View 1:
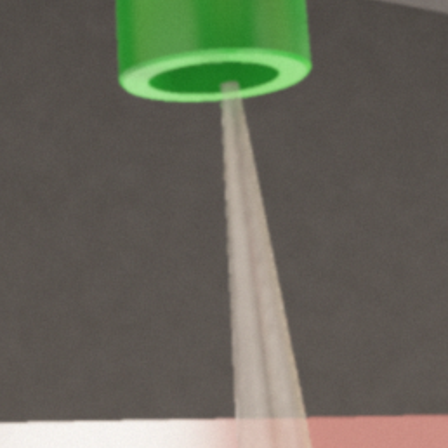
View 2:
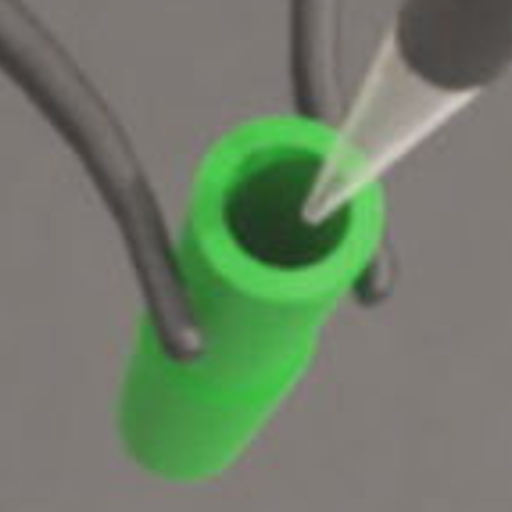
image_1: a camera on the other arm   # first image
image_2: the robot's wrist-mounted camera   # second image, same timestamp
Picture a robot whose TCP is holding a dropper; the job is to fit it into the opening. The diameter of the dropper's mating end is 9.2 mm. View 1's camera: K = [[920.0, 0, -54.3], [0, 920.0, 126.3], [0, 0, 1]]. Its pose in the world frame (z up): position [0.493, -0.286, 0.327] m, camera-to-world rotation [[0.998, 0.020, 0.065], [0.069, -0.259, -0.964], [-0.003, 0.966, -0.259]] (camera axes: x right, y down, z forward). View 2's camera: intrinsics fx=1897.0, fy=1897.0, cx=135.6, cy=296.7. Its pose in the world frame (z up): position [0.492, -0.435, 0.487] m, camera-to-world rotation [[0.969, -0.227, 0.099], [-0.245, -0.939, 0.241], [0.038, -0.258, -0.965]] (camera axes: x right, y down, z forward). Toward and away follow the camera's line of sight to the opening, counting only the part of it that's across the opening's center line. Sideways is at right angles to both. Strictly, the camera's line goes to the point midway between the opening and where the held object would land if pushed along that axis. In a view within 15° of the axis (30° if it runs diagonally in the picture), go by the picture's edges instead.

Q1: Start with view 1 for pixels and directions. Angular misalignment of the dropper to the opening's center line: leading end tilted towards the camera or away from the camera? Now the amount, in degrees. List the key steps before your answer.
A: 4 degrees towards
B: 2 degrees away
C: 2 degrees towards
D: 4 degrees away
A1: If it were straight, the dropper would be seen about 76° from end-on
It's seen about 78° from end-on
Its back end leans 78 - 76 = 2° away from the camera, so its leading end points towards the camera
So: C
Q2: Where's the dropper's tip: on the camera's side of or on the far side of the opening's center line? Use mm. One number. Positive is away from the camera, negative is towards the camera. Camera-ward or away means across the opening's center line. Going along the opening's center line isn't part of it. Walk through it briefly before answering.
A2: View 1: leading end at (229, 84), opening at (212, 79)
View 2: leading end at (312, 213), opening at (287, 207)
Let g be the gap along the axis, d the offset away from view 1's camera, and s the offset to the right in view 1
s ≈ 1.7 mm
In view 1 it looks 0.7 mm out along the axis: 0.97 g + 0.25 d = 0.7
In view 2 it looks 2.7 mm across the axis (right is positive): 0.88 d + 0.47 s = 2.7
Solving: g = 0.2 mm, d = 2.2 mm
So: 2.2
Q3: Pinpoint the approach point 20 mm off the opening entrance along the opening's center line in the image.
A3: (224, 260)
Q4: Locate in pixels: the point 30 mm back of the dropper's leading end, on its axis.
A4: (262, 357)
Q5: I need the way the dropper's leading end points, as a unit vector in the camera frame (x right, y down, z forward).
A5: [-0.06, -0.98, 0.20]
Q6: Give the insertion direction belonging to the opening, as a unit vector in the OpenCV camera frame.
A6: [0.00, -0.98, 0.22]
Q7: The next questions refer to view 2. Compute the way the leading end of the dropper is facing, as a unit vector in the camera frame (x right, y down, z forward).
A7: [-0.12, 0.22, 0.97]
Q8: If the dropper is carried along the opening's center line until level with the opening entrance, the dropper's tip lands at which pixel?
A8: (311, 214)
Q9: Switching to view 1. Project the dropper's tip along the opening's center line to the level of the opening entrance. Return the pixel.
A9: (229, 82)
